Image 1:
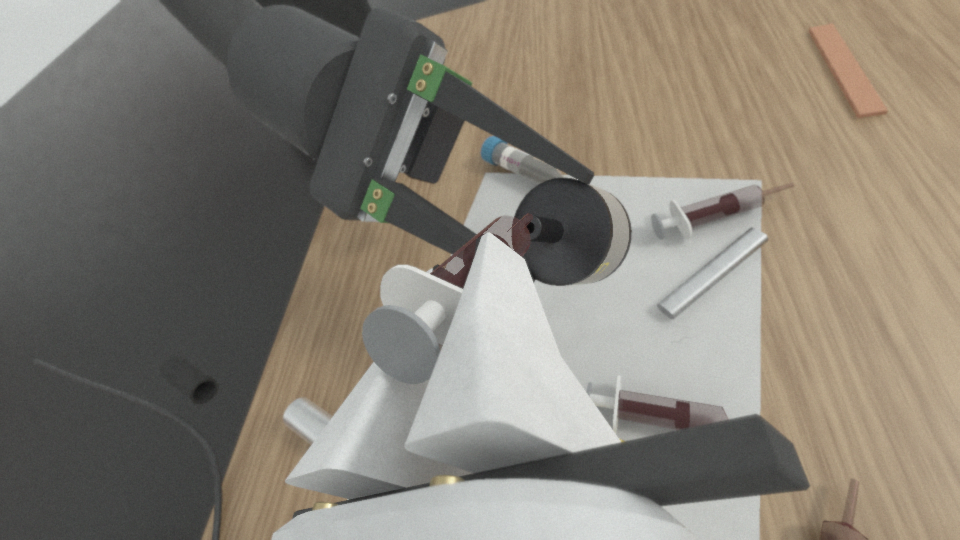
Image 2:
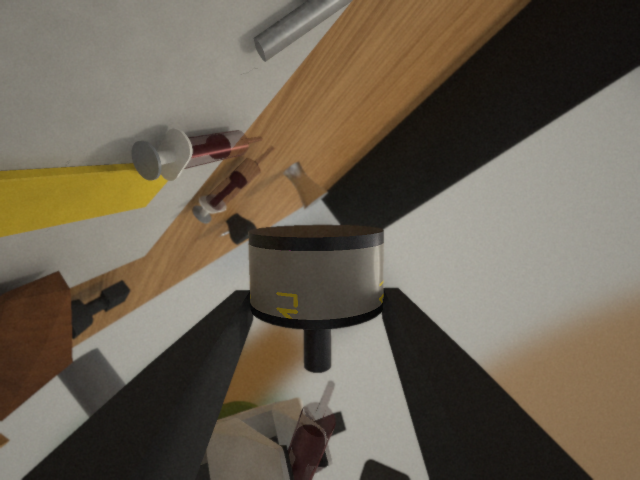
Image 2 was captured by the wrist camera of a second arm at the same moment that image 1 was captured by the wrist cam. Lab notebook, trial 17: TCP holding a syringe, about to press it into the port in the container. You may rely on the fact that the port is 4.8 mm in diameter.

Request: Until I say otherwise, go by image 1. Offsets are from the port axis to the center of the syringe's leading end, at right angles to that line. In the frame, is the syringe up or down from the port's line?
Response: It's up from the line in the frame.

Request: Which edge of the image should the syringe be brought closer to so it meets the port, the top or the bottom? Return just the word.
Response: bottom

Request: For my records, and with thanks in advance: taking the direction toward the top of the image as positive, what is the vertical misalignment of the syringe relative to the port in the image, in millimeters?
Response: +4.1 mm

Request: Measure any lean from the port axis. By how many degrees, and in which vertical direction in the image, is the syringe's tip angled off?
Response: 21° up

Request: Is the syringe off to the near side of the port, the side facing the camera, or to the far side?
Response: near

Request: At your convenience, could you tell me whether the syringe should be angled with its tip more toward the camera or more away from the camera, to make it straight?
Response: Toward

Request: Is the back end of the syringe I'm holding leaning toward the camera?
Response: Yes.

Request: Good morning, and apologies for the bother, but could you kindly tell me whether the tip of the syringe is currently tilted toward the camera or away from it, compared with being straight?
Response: Away
